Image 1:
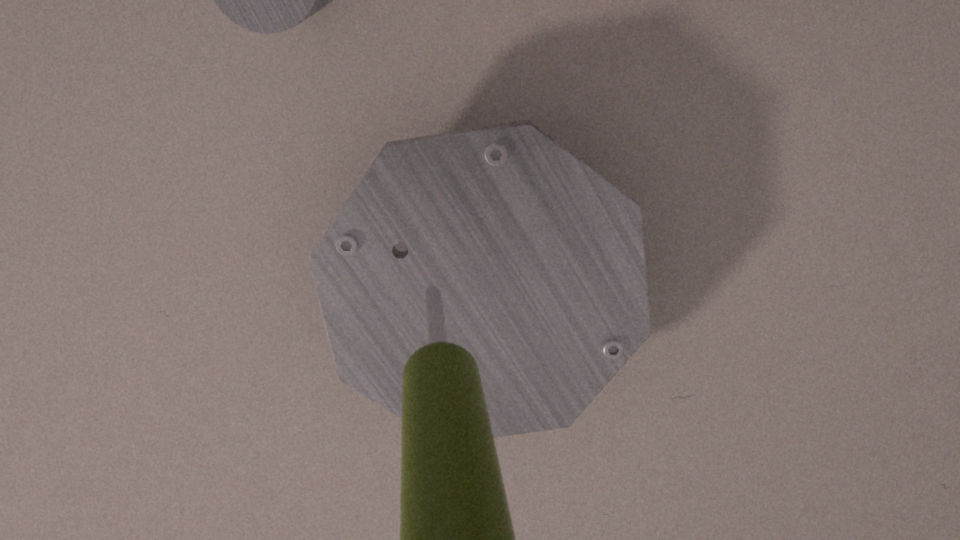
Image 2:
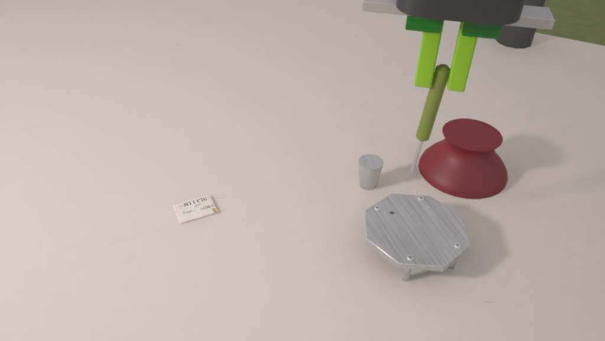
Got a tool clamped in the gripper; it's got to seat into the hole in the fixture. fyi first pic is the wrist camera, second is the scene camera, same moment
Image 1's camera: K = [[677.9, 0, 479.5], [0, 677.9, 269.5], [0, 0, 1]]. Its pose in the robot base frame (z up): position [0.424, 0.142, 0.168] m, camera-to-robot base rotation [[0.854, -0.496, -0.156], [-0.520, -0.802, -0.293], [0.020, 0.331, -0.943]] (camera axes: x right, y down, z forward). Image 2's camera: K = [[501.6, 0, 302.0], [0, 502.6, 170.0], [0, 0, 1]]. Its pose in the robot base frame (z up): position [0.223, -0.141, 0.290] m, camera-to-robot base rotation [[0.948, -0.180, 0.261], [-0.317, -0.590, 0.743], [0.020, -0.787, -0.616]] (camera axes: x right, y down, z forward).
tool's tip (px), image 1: (431, 285)

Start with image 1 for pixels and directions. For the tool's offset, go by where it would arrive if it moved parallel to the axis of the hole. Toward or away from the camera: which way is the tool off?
Toward the camera

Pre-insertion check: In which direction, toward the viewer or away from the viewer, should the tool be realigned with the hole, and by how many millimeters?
Away from the viewer, 7.2 mm
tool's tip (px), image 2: (411, 174)

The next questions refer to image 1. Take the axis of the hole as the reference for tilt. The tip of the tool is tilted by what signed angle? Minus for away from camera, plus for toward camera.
-2°
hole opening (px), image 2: (392, 212)
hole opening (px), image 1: (400, 251)
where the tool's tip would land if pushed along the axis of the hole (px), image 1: (439, 228)
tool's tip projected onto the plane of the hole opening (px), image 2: (404, 210)
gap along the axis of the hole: 36.2 mm
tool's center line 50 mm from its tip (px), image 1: (448, 449)
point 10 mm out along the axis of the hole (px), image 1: (395, 265)
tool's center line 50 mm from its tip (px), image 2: (428, 117)
